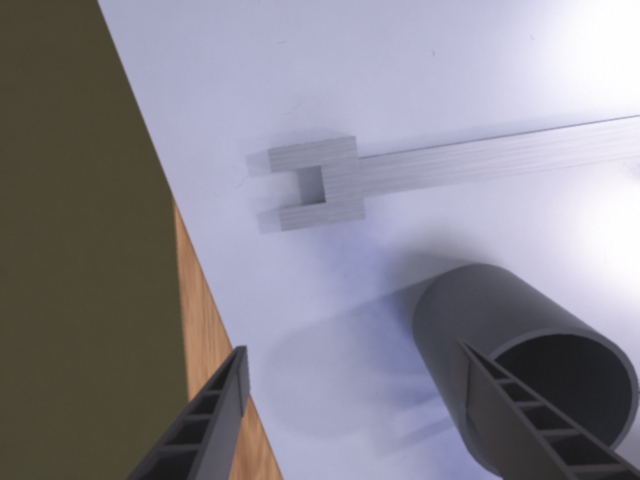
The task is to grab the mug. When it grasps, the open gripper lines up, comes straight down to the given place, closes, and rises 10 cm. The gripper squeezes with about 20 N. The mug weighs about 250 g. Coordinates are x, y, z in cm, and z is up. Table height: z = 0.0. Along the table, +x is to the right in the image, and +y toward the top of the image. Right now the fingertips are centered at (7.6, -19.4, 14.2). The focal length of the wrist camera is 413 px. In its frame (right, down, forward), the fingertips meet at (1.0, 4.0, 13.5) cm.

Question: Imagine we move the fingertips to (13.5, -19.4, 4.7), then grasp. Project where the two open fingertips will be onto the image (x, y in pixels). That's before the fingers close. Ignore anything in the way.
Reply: (382, 272) and (501, 267)

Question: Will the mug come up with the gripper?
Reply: No.
